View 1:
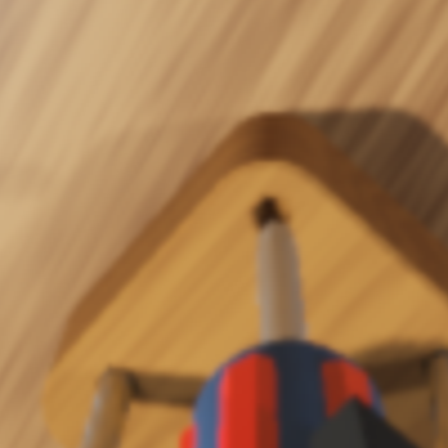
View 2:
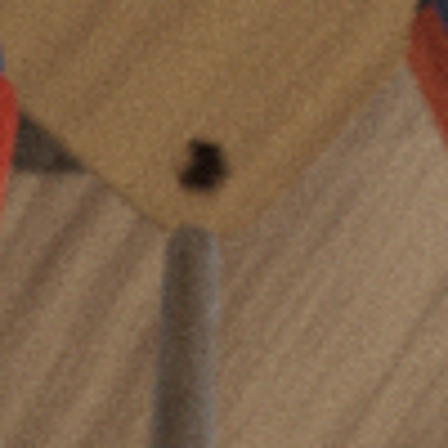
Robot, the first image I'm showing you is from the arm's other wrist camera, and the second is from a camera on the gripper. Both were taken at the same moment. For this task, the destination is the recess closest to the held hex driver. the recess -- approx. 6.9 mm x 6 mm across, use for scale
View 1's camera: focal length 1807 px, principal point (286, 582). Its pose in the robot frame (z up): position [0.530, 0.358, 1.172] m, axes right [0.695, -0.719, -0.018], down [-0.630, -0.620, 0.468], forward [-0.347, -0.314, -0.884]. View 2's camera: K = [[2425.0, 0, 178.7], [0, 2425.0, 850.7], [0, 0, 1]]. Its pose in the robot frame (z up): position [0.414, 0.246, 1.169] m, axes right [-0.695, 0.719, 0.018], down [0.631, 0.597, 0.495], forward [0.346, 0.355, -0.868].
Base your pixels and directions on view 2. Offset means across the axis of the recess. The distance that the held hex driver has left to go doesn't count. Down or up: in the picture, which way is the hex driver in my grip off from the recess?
down
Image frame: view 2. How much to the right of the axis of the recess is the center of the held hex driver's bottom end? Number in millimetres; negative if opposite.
-1.4
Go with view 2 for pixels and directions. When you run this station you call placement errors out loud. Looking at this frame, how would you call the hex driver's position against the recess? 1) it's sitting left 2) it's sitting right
1
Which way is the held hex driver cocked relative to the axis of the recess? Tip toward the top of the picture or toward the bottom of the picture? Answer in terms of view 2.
Up
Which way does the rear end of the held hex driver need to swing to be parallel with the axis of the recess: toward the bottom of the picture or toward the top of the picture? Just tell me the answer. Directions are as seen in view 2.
Up
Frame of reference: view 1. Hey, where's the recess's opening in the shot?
(272, 216)
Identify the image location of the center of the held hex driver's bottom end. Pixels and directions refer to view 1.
(277, 239)
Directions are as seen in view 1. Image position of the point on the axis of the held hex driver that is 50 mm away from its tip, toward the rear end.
(283, 338)
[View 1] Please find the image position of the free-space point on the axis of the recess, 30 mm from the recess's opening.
(267, 272)
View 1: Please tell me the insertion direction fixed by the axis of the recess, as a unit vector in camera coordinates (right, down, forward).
[0.02, -0.47, 0.88]
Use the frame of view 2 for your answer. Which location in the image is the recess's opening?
(199, 167)
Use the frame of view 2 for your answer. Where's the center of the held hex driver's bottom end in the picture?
(192, 247)
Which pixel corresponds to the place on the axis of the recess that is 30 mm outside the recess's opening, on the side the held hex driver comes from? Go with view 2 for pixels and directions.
(206, 236)
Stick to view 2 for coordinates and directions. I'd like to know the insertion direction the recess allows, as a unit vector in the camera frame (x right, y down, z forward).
[-0.02, -0.50, 0.87]
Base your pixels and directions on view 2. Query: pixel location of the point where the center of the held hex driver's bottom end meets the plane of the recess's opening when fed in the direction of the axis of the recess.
(188, 193)
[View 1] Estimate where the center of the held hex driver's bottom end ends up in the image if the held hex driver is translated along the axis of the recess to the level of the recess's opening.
(280, 197)
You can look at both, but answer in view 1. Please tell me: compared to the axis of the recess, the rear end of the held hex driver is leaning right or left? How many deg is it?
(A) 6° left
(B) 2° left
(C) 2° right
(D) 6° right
C
